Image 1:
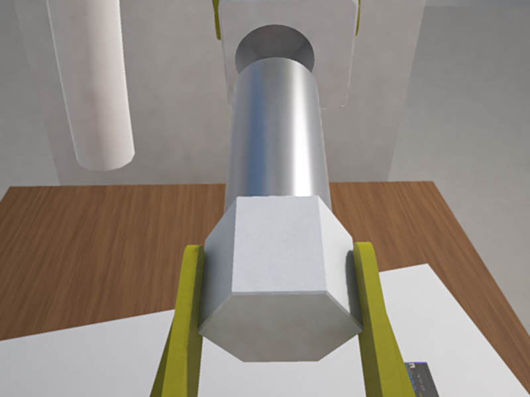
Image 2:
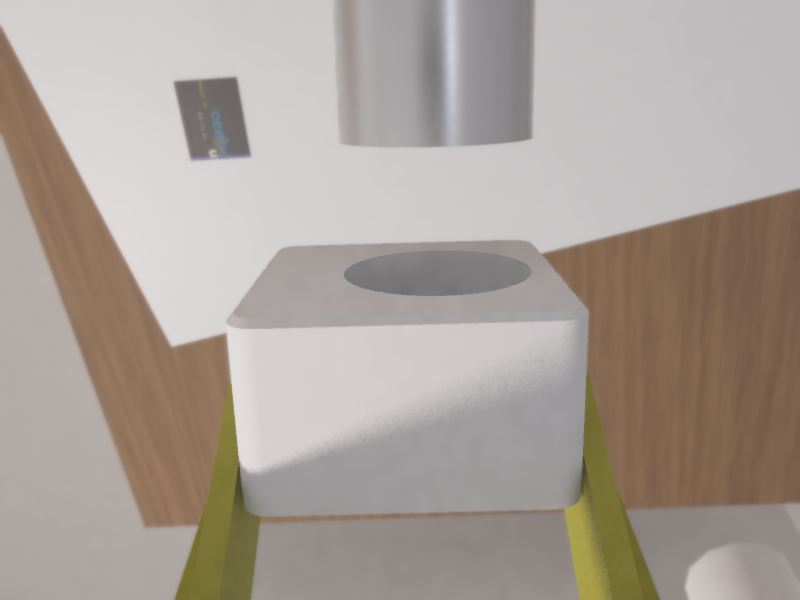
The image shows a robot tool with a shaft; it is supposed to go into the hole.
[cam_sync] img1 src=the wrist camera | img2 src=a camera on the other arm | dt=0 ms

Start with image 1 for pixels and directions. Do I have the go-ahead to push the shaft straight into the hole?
Yes. It's lined up and straight, so push it straight in.
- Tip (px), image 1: (275, 94)
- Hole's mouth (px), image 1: (274, 61)
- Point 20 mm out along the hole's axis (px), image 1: (275, 92)
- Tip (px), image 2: (435, 139)
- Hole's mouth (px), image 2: (437, 270)
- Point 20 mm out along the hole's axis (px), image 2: (435, 146)
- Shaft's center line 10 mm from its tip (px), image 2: (434, 72)
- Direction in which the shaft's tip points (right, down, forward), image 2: [0.03, 0.96, 0.27]
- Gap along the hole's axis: 21.1 mm
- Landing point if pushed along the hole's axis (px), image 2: (437, 270)
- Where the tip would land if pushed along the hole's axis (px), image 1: (274, 61)
